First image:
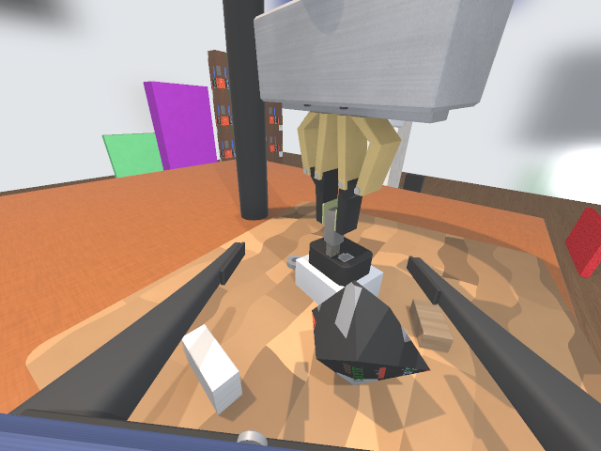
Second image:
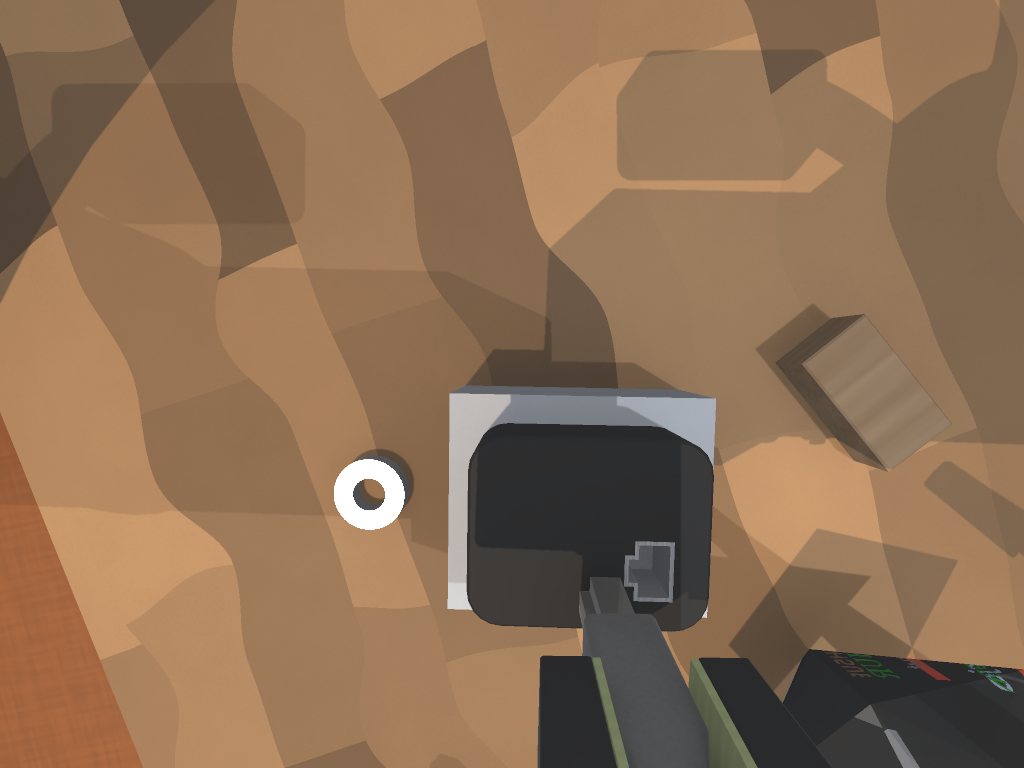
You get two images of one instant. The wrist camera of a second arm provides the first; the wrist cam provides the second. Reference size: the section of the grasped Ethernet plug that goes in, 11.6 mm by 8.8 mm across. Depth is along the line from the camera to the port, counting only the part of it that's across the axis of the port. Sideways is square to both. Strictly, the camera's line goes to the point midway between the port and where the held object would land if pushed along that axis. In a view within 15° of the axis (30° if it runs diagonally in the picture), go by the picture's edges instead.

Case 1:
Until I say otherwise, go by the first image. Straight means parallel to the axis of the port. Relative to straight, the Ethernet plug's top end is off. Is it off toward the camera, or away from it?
toward

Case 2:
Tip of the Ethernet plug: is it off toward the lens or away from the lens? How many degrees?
Away from the lens, 5°

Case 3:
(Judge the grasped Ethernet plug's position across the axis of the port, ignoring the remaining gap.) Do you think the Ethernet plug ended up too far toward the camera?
No

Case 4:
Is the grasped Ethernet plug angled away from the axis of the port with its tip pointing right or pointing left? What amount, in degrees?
1° right

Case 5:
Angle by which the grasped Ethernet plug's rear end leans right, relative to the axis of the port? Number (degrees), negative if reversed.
-1

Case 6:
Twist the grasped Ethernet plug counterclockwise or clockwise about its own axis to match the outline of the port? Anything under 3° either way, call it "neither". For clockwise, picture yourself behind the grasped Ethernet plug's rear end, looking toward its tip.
neither
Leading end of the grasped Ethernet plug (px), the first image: (332, 253)
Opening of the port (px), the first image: (345, 257)
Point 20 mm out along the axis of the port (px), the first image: (348, 239)
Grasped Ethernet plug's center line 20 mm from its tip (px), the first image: (333, 236)
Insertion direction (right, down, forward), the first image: [-0.03, 0.90, 0.44]
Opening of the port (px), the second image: (654, 571)
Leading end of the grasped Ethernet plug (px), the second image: (603, 600)
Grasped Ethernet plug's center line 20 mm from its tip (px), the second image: (623, 662)
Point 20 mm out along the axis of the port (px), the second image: (681, 619)
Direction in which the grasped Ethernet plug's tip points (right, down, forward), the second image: [0.00, -0.14, 0.99]
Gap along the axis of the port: 0.7 mm
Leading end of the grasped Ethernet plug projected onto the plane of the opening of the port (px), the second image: (603, 599)
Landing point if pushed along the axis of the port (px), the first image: (332, 254)

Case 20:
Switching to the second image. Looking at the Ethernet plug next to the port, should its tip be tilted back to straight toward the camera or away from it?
Its tip should be tilted back away from the camera.

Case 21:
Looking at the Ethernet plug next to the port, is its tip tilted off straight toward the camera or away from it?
Its tip is tilted off toward the camera.
